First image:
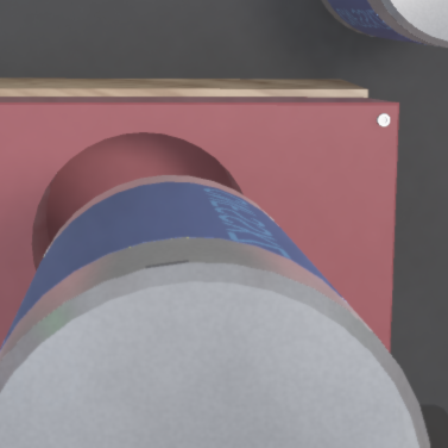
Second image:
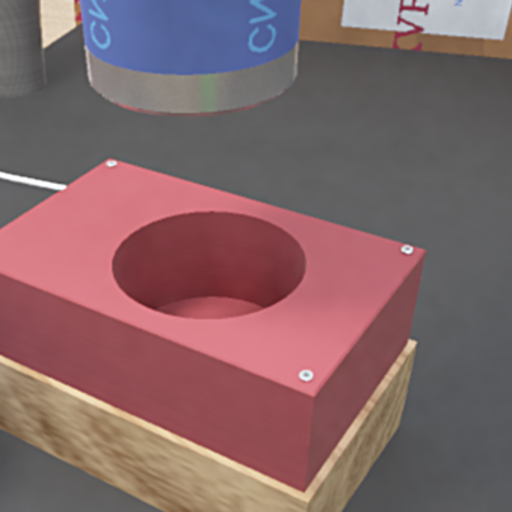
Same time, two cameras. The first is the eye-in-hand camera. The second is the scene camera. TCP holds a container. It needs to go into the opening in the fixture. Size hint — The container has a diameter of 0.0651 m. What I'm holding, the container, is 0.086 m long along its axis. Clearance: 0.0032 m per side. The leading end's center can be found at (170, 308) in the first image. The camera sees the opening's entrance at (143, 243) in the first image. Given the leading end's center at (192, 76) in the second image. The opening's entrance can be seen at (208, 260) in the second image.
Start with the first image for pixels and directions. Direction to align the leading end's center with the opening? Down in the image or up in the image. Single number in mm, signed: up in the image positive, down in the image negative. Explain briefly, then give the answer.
Leading end at (170, 308), opening at (143, 243)
Gap along the axis ≈ 66.9 mm
Pushed straight in, it lands at (160, 245)
Its miss has a component of 2.3 px down in the image
Scale that way ≈ 3.04 px/mm
Offset = 2.3 / 3.04 = 0.8 mm
Answer: +0.8

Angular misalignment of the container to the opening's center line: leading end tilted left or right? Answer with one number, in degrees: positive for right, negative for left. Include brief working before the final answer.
Leading end at (170, 308)
50 mm back along its center line: (183, 395)
If it were straight, that would be at (183, 395)
The difference has a component of 0.0 px right
At about 5.64 px/mm, that's 0.0 / 5.64 = 0.0 mm
Its tail end leans asin(0.0 / 50) = 0° that way
Answer: 0
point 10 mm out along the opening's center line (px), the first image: (144, 250)
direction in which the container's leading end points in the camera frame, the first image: [-0.07, -0.12, 0.99]
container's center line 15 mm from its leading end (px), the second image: (191, 27)
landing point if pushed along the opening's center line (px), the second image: (197, 255)
